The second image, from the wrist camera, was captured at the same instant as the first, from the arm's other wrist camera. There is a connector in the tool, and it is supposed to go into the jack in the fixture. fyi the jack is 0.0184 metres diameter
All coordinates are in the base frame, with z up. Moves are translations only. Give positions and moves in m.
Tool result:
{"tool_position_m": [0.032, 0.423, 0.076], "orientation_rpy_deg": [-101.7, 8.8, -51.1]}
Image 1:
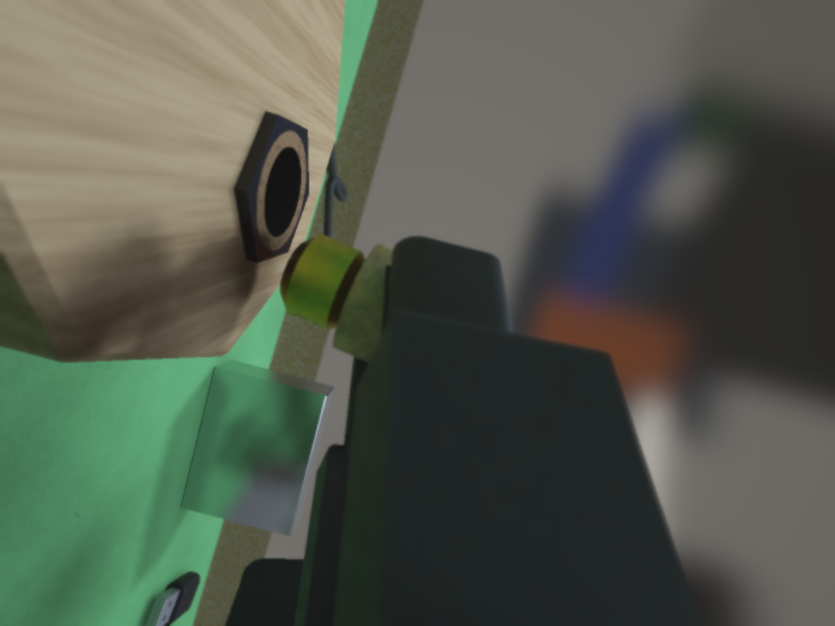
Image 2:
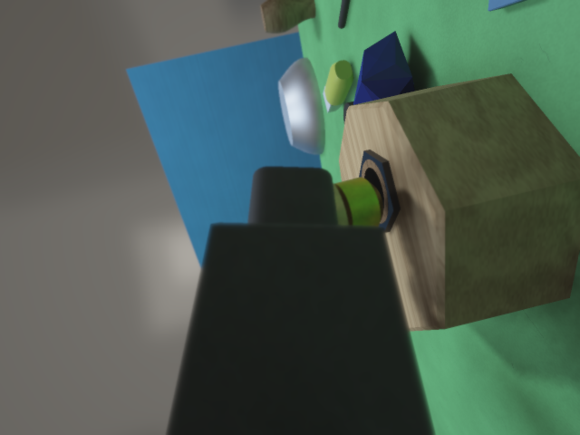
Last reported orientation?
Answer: [-101.7, 8.8, -51.1]

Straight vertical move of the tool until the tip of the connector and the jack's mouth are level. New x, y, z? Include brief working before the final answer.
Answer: Now at [0.032, 0.423, 0.076]
Move by [0.000, 0.000, -0.006]
x: 0.032 + 0.000 = 0.032
y: 0.423 + 0.000 = 0.423
z: 0.076 - 0.006 = 0.070
Answer: [0.032, 0.423, 0.070]
